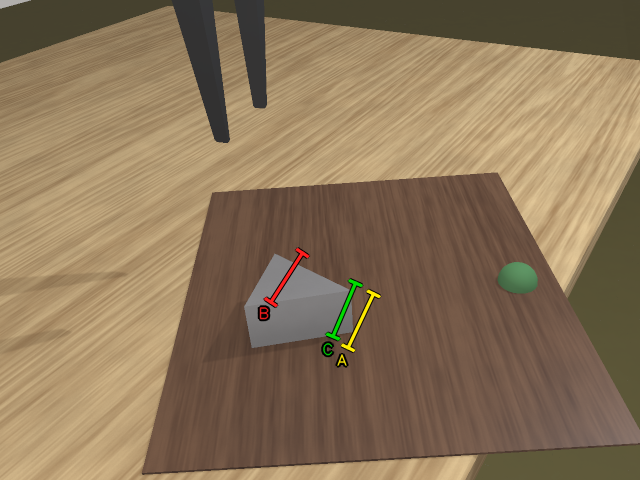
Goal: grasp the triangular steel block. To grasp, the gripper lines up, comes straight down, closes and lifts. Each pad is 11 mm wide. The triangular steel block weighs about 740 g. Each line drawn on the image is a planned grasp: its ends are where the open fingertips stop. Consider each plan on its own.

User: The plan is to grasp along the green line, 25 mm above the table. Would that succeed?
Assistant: No

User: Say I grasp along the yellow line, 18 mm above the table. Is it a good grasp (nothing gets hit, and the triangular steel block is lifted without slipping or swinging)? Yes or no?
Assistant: No
